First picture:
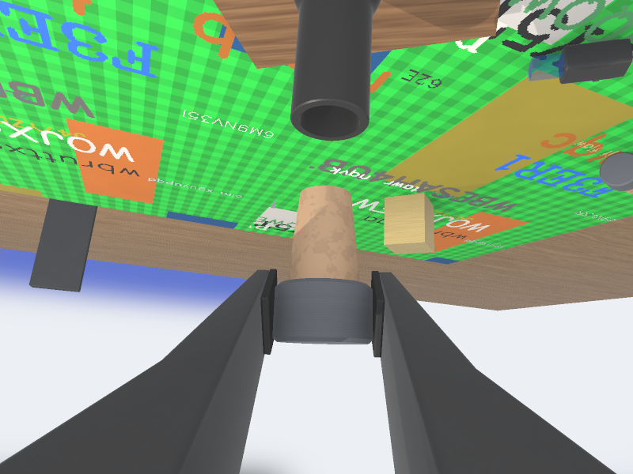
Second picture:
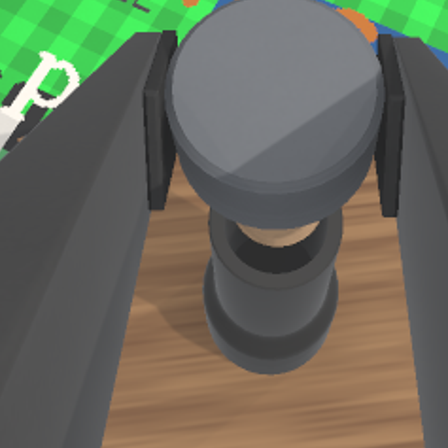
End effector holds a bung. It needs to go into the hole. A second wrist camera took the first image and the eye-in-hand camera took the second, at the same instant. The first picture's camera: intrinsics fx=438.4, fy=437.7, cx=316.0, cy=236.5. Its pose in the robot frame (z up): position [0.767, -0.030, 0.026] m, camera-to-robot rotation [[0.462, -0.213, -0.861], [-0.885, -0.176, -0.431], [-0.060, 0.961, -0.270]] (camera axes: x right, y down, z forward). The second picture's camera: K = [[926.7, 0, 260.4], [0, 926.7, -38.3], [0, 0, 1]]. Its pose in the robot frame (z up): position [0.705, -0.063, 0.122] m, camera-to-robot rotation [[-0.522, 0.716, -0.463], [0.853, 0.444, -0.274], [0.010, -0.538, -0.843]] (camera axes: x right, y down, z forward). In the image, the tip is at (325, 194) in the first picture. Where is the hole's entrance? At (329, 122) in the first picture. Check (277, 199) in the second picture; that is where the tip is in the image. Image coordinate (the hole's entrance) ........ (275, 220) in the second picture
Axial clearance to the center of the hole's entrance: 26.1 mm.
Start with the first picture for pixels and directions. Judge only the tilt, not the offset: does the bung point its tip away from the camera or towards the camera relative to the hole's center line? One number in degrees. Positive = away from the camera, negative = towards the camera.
-0.5

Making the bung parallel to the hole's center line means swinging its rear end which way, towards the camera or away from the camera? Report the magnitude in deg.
towards, 0.5°

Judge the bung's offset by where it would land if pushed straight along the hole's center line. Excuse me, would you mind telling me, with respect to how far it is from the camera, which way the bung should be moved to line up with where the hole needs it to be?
Farther from the camera

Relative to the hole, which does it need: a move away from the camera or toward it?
away

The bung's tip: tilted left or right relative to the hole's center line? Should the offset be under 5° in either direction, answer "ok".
ok

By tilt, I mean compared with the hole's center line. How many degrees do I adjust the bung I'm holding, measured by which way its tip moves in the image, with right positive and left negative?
2.0°
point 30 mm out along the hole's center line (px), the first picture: (324, 213)
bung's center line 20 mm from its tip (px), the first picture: (324, 263)
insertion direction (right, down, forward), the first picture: [0.06, -0.96, 0.27]
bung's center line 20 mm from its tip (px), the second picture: (276, 151)
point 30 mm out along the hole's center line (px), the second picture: (280, 161)
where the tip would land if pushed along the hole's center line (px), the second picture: (273, 246)
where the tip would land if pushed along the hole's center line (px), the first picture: (330, 114)
